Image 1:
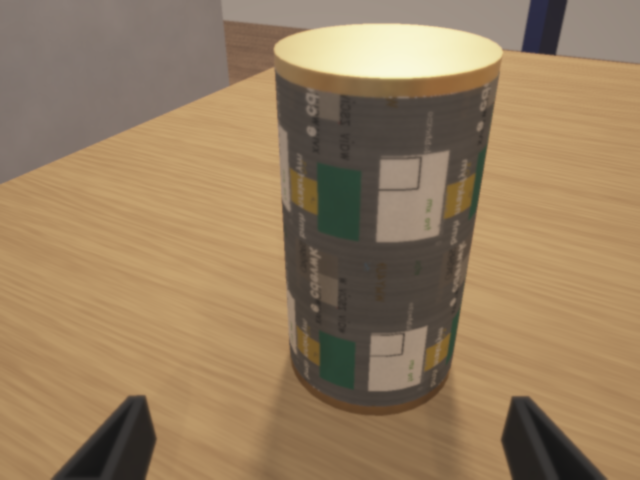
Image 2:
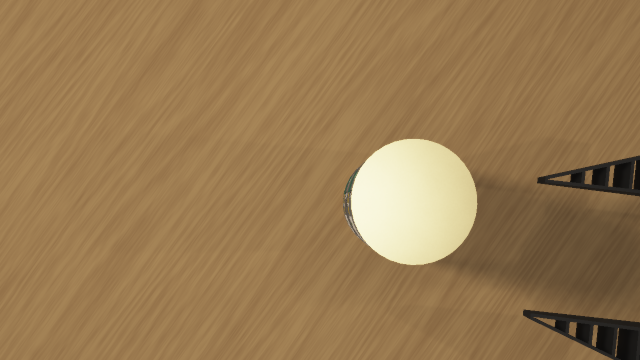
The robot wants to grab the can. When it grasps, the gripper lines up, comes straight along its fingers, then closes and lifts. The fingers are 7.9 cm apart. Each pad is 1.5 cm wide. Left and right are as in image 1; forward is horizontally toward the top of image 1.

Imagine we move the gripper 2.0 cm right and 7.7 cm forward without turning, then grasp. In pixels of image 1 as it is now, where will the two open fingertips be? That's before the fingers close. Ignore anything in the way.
(269, 236) and (501, 235)

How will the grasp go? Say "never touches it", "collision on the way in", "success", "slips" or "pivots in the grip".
success

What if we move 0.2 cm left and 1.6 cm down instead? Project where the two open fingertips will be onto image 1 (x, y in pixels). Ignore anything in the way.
(156, 463) and (487, 464)

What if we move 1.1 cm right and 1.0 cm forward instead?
(207, 382) and (538, 383)

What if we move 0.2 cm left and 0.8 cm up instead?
(137, 392) and (505, 393)

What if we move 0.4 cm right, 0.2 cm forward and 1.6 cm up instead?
(158, 357) and (533, 357)
